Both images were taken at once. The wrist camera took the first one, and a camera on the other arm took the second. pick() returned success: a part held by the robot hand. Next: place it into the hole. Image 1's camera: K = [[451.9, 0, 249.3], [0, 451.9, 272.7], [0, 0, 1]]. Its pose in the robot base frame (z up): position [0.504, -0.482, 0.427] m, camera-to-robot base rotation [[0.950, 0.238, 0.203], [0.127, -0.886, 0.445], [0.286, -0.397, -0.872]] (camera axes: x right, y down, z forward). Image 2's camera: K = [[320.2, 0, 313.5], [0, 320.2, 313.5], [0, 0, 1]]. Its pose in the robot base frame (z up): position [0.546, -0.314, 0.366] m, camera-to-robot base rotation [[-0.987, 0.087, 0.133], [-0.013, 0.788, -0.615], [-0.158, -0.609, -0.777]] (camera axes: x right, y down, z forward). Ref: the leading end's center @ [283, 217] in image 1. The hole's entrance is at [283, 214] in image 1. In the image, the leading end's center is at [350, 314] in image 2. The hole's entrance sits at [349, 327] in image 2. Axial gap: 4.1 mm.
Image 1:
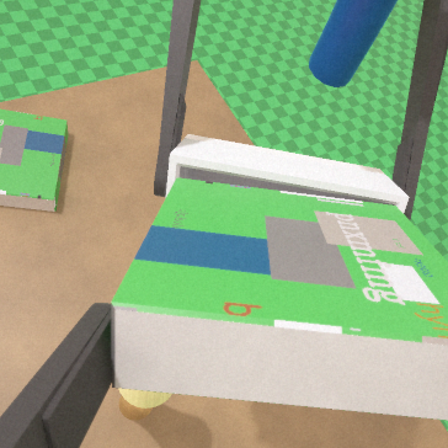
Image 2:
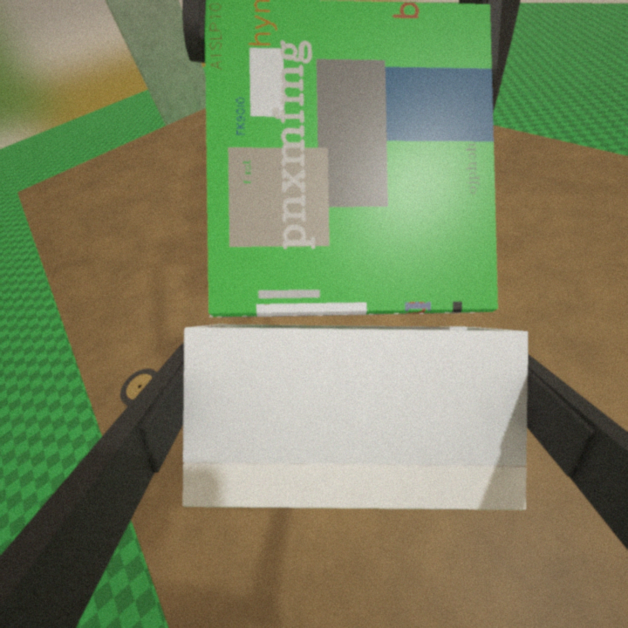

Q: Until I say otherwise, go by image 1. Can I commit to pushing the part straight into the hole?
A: No. Turn the part 2° clockwise, as seen from its back end. Then push it straight in.

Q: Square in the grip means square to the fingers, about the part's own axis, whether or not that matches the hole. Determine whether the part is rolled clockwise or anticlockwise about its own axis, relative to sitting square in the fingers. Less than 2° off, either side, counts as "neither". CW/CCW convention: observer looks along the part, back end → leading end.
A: clockwise
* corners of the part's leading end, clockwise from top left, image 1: [178, 179], [393, 207], [380, 252], [175, 227]
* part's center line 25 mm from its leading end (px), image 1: [288, 241]
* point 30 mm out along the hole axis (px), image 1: [287, 241]
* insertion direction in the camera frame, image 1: [0.02, -0.43, 0.90]
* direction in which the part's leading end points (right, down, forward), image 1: [-0.01, -0.45, 0.89]
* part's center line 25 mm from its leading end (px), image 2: [348, 239]
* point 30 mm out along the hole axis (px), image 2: [350, 236]
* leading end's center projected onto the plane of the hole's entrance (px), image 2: [350, 327]
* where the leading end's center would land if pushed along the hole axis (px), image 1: [282, 214]
